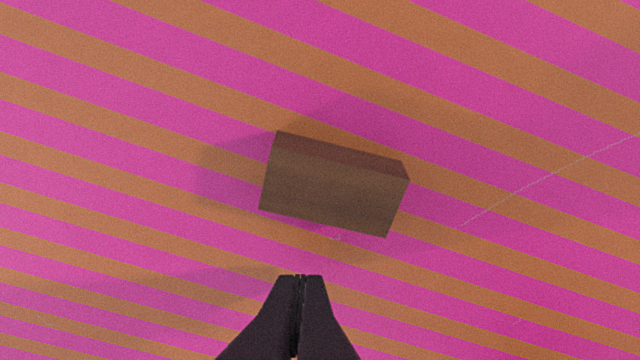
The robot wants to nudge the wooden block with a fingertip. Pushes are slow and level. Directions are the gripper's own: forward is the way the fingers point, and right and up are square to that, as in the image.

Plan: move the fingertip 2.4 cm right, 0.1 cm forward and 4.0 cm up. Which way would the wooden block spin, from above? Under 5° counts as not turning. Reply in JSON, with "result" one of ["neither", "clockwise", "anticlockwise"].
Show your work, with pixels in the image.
The push goes from (300, 285) to (369, 192).
In the image, it goes mostly up.
The center of mass is at (331, 184).
The push's line passes right of the center of mass.
Pushing up, right of the center of mass, turns it counterclockwise.
Answer: {"result": "anticlockwise"}

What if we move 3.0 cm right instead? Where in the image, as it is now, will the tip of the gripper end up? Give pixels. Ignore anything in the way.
(378, 285)

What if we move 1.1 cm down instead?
(301, 305)

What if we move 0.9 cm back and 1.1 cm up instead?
(298, 281)
